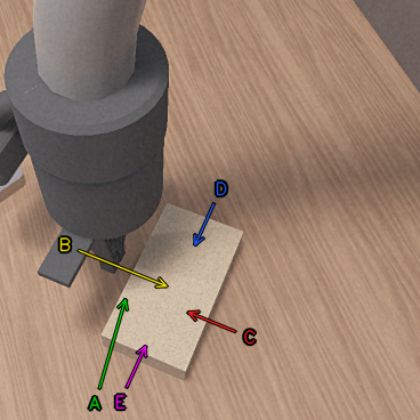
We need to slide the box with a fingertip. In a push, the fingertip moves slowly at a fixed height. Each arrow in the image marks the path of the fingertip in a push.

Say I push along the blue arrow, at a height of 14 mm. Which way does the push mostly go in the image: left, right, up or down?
down

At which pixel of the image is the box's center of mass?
[175, 287]

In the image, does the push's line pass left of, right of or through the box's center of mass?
Through it

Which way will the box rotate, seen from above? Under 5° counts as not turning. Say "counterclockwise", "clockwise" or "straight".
straight
